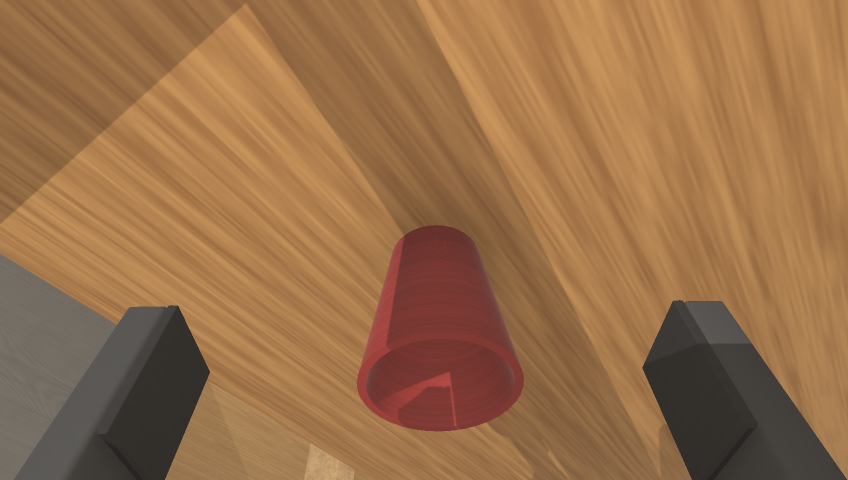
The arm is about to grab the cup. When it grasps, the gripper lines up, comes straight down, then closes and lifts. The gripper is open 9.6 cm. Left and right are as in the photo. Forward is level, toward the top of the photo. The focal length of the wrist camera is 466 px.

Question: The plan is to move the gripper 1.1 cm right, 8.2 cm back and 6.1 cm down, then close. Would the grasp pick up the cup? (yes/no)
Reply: yes
